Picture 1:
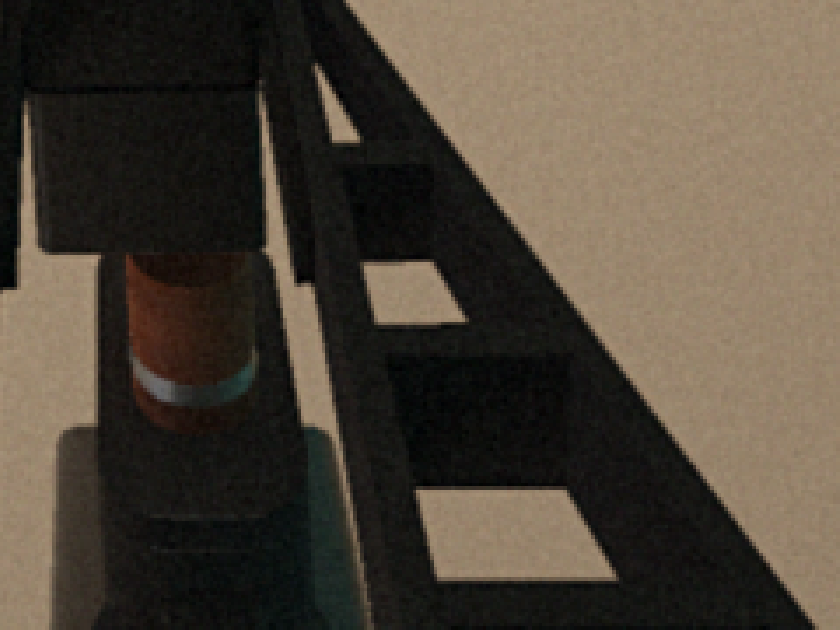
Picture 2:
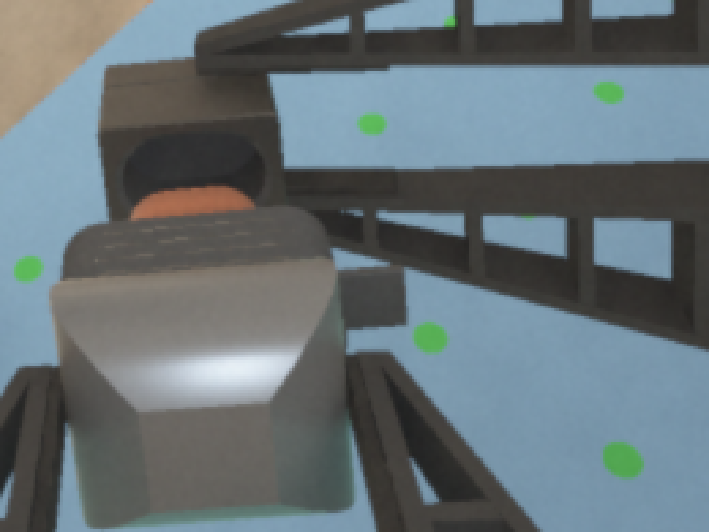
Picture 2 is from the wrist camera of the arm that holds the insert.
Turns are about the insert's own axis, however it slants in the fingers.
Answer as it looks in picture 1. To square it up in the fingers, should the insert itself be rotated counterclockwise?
yes

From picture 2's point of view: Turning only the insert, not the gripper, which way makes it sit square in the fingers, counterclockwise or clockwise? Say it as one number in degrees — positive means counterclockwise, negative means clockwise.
-3
